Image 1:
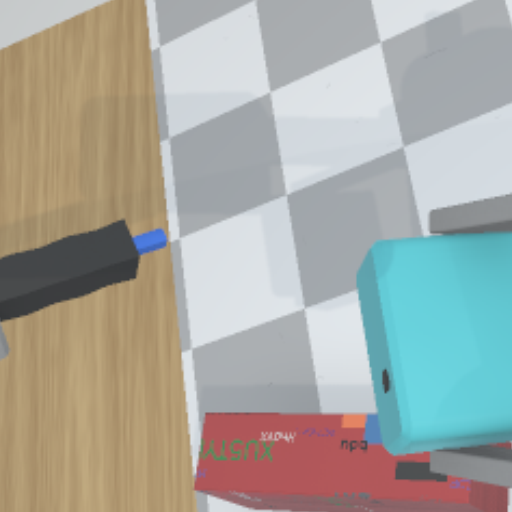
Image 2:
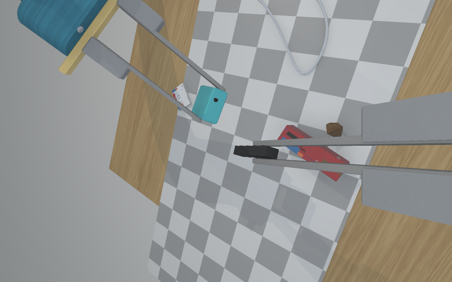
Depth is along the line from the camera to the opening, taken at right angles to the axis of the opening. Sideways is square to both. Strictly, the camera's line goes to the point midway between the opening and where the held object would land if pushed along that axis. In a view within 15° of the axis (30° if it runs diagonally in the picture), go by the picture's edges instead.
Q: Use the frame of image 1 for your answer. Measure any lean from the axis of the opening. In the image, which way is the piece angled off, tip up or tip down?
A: Tip up
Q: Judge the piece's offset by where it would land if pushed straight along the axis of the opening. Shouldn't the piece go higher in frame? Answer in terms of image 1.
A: No
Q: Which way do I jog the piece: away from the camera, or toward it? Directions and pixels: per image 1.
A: toward
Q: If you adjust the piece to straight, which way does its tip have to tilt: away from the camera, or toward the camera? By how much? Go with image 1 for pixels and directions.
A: Toward the camera, 11 degrees
